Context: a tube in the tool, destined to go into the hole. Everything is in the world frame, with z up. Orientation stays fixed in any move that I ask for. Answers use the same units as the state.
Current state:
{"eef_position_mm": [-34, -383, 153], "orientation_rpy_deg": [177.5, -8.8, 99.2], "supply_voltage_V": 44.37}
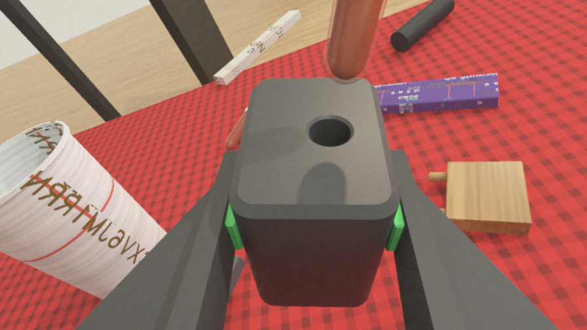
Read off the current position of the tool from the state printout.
[-34, -383, 153]
